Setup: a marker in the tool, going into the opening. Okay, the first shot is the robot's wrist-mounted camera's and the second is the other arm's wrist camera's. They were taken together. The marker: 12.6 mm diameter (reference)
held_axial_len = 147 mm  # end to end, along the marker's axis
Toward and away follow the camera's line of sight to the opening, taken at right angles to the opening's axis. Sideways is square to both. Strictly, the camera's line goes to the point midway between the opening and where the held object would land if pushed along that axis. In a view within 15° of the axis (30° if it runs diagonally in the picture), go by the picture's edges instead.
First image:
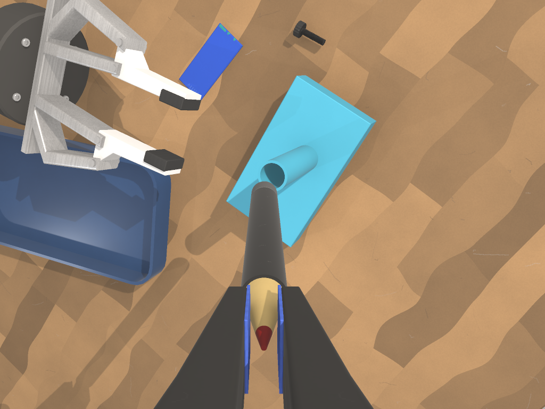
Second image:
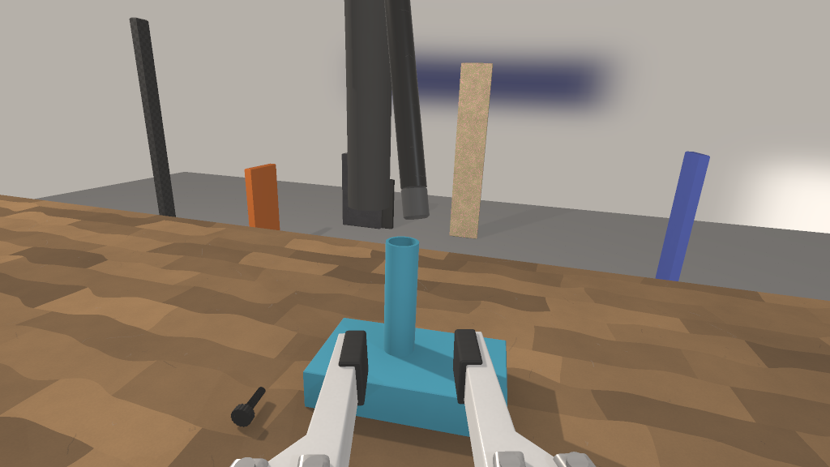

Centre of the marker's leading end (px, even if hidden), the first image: (264, 193)
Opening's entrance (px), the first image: (272, 176)
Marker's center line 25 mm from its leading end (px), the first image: (264, 206)
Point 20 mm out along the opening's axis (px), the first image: (257, 183)
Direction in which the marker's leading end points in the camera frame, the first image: [-0.01, -0.24, 0.97]
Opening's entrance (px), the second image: (402, 241)
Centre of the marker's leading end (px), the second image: (416, 218)
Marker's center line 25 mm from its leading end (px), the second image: (411, 166)
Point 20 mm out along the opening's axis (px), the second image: (403, 200)
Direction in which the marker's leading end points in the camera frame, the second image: [0.09, 1.00, -0.04]
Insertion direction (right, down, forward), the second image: [-0.04, 0.95, 0.30]
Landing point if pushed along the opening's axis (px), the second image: (415, 240)
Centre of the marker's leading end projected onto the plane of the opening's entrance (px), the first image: (272, 188)

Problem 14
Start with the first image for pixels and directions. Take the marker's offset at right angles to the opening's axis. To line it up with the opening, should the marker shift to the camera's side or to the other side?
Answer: the camera's side

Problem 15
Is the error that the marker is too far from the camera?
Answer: Yes

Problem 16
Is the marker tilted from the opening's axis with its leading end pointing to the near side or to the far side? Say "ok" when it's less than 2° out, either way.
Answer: Far side

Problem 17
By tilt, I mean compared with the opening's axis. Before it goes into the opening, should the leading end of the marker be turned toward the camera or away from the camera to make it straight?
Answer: toward

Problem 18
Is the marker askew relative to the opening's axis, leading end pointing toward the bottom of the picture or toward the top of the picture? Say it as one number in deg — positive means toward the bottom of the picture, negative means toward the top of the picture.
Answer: -11

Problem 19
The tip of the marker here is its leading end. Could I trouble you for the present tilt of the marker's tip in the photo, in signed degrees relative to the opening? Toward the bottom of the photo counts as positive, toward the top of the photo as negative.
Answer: -11°

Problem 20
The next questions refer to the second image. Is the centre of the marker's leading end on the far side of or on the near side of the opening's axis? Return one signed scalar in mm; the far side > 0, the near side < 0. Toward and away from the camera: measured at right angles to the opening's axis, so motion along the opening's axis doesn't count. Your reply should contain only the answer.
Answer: 2

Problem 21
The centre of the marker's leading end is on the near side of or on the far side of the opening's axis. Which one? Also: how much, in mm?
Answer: 2 mm to the far side
